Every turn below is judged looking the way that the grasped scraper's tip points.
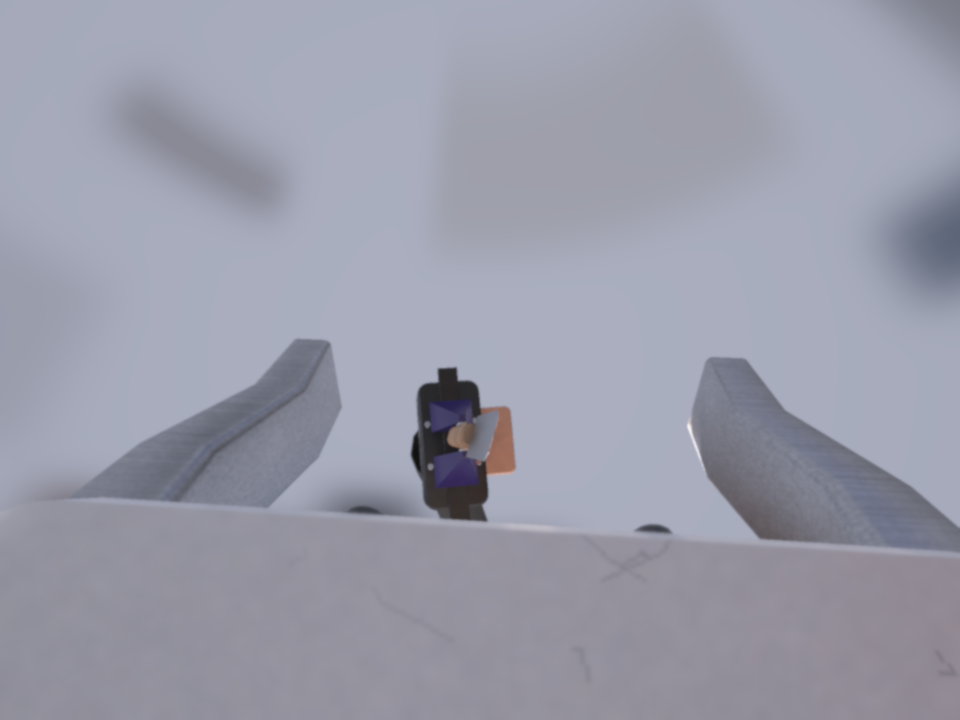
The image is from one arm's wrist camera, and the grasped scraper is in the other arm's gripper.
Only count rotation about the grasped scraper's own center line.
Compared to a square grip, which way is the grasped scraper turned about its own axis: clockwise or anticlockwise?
Anticlockwise
